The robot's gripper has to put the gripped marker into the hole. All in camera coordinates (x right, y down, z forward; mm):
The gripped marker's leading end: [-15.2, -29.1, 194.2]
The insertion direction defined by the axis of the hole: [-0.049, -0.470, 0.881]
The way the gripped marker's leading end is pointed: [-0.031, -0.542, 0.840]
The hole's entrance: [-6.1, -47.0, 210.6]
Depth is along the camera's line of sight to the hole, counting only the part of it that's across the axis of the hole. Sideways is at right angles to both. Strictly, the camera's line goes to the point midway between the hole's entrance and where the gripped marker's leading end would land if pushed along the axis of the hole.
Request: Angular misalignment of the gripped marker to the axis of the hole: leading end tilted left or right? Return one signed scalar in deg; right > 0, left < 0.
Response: 1
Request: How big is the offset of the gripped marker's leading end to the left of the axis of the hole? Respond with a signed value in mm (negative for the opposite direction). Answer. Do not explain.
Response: 10
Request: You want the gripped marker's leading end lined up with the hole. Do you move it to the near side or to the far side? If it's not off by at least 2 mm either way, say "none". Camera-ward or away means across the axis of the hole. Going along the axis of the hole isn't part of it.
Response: Near side
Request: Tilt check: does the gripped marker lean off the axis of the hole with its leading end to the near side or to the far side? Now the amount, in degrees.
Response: Near side, 5 deg
